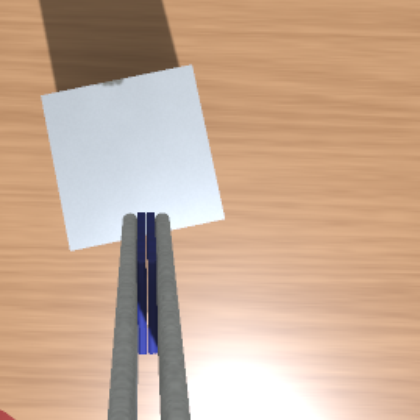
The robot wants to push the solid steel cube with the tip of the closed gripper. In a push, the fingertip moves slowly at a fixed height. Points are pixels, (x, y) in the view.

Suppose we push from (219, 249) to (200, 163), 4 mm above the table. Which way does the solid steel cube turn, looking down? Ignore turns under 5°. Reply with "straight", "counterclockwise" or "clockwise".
counterclockwise
